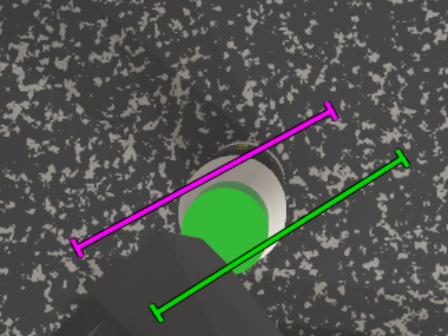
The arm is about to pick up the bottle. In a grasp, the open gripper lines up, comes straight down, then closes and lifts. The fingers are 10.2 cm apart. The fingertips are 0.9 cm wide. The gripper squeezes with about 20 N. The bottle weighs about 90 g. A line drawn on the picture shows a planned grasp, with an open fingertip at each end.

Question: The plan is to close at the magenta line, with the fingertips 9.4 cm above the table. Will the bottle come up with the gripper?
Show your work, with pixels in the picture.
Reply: Open fingertips: (77, 248) and (331, 110)
Way in: clear.
The fingers overlap it by 2.4 cm from their tips.
They only catch its edge, so the first finger pushes it aside.
Answer: No.
